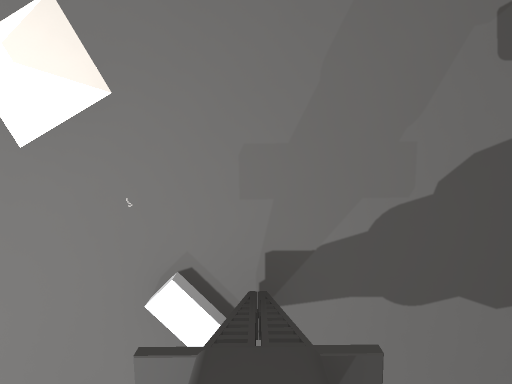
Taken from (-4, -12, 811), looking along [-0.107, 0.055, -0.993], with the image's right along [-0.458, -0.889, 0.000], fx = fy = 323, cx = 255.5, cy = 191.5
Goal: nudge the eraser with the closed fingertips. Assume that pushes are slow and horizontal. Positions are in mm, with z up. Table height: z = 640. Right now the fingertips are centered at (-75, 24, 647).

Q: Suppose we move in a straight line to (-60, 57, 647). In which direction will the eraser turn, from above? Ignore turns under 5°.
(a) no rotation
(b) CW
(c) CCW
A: c

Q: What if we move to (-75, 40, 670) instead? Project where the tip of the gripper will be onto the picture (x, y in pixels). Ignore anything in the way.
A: (226, 340)
